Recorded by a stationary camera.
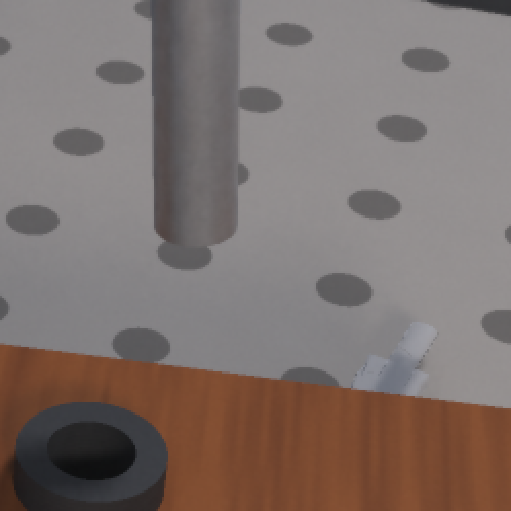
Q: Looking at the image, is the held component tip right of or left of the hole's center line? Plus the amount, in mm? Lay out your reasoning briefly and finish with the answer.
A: Tip at [195, 224], hole at [91, 450]
Gap along the axis ≈ 28.7 mm
Pushed straight in, it lands at [171, 439]
Its miss has a component of 78.0 px right
Scale that way ≈ 9.18 px/mm
Offset = 78.0 / 9.18 = 8.5 mm
So: Right, 8.5 mm
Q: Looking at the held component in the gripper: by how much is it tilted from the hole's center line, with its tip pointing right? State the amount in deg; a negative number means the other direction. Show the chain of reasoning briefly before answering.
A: Tip at [195, 224]
20 mm back along its center line: [195, 50]
If it were straight, that would be at [215, 54]
The difference has a component of 19.6 px left
At about 10.46 px/mm, that's 19.6 / 10.46 = 1.9 mm
Its tail end leans asin(1.9 / 20) = 5° that way, so its tip points right
So: 5
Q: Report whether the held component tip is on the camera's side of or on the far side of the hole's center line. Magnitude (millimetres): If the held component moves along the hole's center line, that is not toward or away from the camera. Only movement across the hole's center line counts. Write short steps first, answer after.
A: Tip at [195, 224], hole at [91, 450]
Gap along the axis ≈ 28.7 mm
Pushed straight in, it lands at [171, 439]
Its miss has a component of 19.8 px away from the camera
Scale that way ≈ 5.93 px/mm
Offset = 19.8 / 5.93 = 3.3 mm
So: Far side, 3.3 mm
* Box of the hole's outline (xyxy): [47, 421, 136, 480]
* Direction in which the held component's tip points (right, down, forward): [0.08, 0.83, 0.55]
